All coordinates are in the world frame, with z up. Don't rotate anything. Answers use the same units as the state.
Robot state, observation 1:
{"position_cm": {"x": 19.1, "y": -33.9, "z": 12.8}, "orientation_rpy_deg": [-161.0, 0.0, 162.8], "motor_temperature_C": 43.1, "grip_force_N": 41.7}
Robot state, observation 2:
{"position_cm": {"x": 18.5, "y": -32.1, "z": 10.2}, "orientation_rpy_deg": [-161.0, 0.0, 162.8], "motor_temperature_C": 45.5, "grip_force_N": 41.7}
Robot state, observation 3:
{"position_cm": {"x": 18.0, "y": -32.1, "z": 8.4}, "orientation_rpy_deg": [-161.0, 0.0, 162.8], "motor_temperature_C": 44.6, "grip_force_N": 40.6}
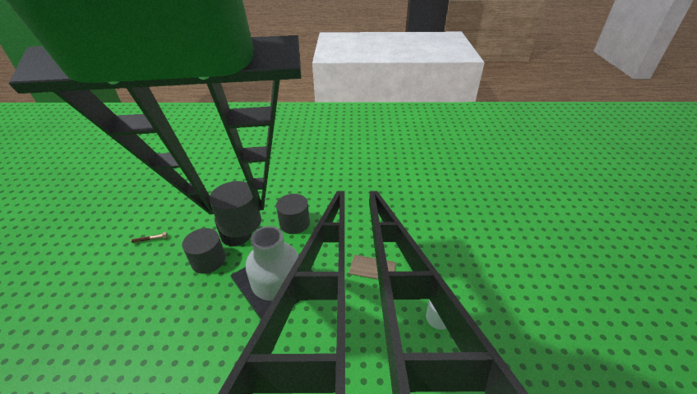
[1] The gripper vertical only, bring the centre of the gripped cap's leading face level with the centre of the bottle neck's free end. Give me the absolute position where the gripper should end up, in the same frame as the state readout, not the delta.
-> {"x": 18.0, "y": -32.1, "z": 6.8}
